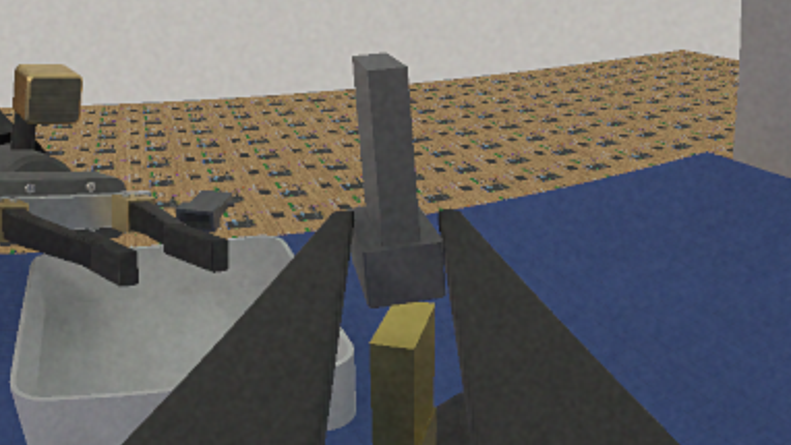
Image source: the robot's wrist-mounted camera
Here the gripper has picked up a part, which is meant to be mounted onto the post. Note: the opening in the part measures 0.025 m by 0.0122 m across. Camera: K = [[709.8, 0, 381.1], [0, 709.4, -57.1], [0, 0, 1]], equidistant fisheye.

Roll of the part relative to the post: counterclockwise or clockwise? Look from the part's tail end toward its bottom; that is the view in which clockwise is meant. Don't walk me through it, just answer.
counterclockwise

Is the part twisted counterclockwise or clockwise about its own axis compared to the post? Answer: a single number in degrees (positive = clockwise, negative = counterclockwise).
-26.1

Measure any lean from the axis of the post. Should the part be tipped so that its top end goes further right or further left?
right

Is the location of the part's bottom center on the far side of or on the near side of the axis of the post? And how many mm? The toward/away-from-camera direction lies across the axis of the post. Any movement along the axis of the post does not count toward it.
near side, 5.9 mm

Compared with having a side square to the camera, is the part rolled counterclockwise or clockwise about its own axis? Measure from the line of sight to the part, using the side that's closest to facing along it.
counterclockwise

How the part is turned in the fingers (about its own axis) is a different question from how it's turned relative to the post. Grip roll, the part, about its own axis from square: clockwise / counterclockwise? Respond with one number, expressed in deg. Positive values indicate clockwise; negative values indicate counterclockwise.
-10.5
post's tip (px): (403,322)
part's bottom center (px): (395,276)
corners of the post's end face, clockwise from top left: (395,299), (435,303), (413,349), (369,343)
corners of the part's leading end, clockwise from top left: (351,258), (418,248), (447,297), (368,309)
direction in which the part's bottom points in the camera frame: [0.08, 1.00, -0.03]

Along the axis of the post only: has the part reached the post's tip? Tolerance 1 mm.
no
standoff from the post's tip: 17.2 mm
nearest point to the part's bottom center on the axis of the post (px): (403,266)
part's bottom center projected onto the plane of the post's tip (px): (396,334)
